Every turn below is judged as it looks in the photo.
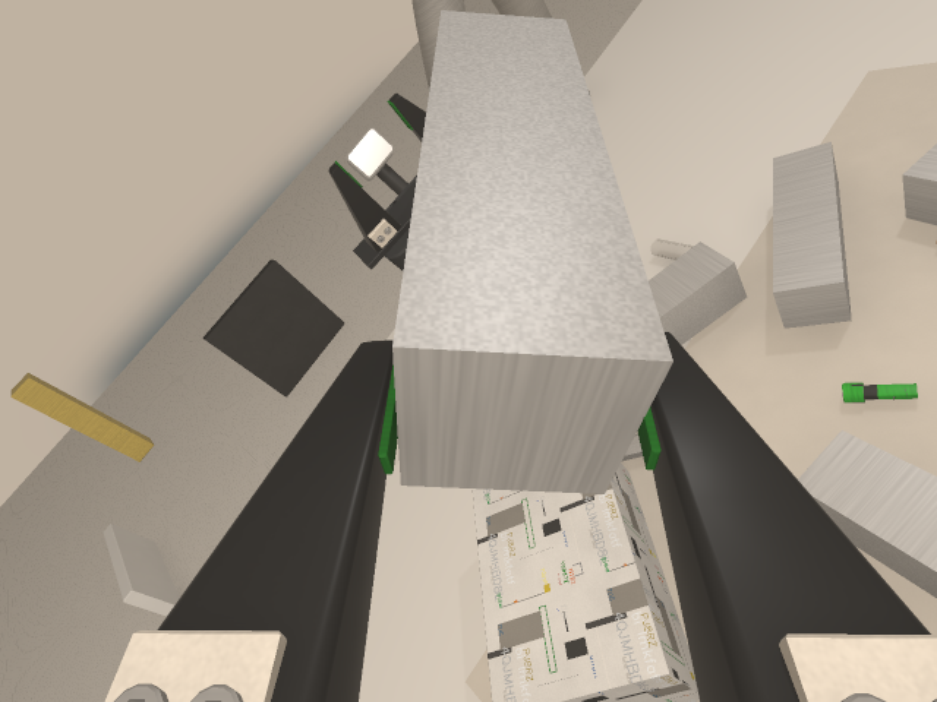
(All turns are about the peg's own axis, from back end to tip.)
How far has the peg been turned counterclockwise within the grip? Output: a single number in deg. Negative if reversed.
-8
